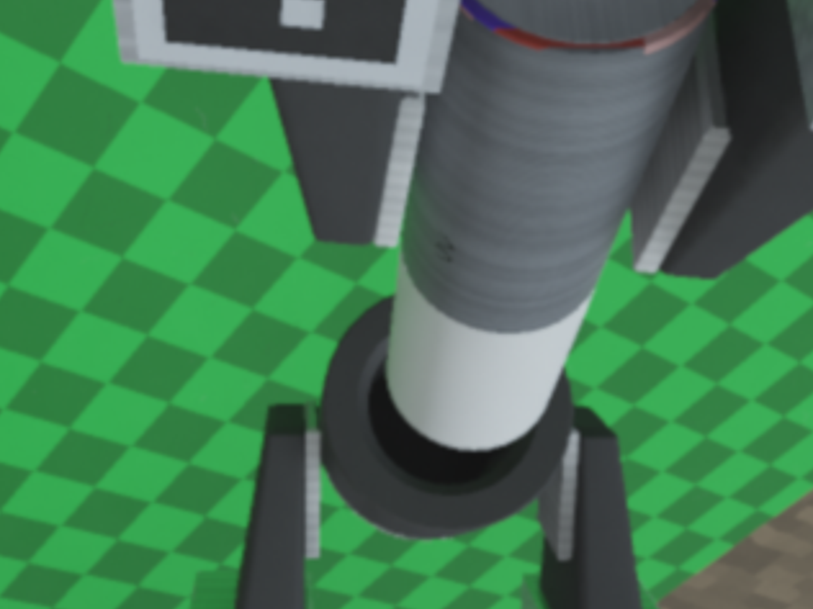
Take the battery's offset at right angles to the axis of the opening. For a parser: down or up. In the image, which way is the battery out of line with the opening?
up

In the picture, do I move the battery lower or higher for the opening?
Move it lower in the picture.

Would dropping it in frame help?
Yes

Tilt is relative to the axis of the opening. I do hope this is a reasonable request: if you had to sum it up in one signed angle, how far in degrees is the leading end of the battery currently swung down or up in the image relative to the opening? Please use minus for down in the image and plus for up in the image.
-15°

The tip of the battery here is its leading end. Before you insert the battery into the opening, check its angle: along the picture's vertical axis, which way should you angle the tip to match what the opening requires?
Up

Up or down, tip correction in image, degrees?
Up 15°

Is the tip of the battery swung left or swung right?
It's swung right.

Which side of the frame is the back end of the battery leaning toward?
Left

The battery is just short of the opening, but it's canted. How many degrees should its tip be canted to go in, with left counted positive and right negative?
+2°

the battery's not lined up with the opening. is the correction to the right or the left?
to the left
